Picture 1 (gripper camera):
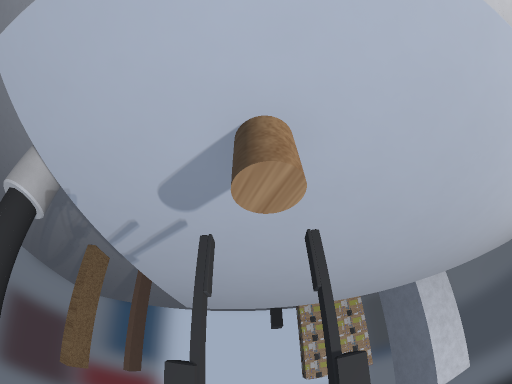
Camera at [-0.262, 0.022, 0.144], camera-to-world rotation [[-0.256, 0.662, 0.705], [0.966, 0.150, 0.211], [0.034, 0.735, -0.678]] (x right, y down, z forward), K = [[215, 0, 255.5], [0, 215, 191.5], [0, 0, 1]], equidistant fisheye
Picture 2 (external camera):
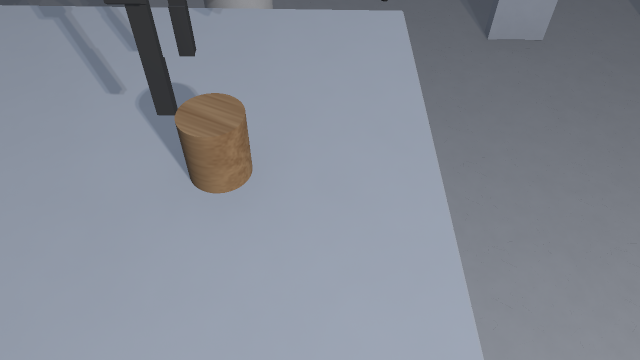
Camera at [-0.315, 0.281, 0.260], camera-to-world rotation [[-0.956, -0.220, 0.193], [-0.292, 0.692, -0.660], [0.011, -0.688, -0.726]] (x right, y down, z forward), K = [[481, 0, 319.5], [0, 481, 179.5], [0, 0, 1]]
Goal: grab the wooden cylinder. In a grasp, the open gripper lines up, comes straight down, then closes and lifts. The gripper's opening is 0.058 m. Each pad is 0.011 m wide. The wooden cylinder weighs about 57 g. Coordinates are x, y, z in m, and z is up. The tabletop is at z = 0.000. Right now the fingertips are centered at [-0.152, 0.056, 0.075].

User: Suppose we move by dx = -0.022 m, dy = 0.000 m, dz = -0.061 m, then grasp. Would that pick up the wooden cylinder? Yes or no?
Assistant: Yes

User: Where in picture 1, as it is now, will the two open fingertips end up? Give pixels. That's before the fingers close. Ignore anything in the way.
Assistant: [224, 151] and [302, 147]

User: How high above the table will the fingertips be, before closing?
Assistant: 0.014 m
